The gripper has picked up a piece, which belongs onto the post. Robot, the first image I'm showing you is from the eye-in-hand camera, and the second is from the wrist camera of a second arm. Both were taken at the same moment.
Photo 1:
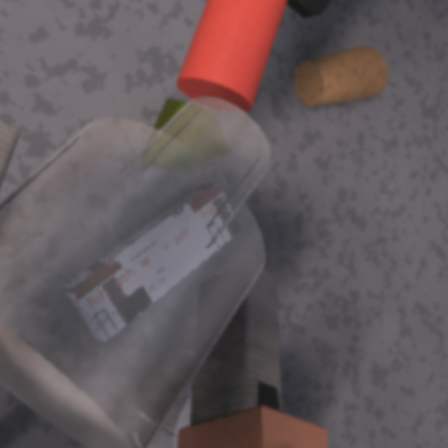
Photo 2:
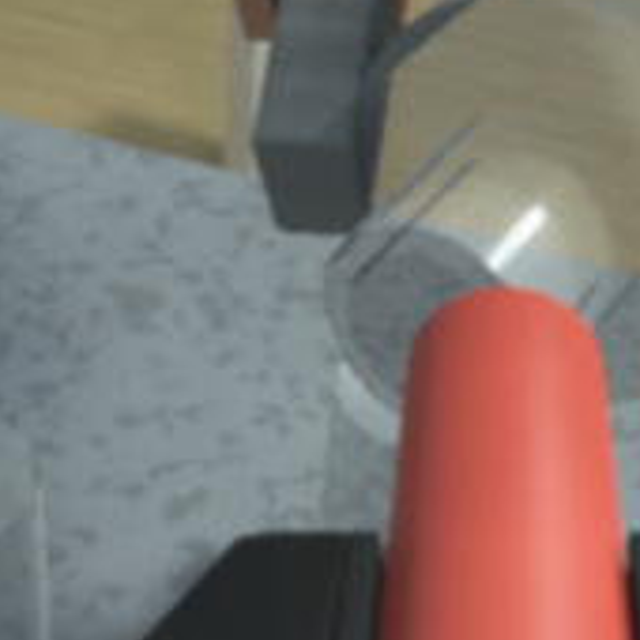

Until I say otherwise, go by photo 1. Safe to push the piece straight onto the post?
No. Tilt the piece's rear end 17.7° right and 23.5° farther from the camera, pivoting on its leading end. Move the piece 5.2 mm left and 3.5 mm closer to the camera. Then guide it straight on.
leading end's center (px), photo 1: (226, 138)
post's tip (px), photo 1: (213, 95)
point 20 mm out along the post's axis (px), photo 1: (179, 190)
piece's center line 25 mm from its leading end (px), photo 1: (151, 226)
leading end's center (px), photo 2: (429, 339)
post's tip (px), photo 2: (504, 378)
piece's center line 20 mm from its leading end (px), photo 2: (538, 221)
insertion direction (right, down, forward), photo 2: [0.00, 0.63, -0.78]
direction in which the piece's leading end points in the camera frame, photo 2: [-0.47, 0.66, -0.59]
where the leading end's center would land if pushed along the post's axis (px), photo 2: (426, 377)
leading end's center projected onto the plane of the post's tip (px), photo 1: (236, 109)
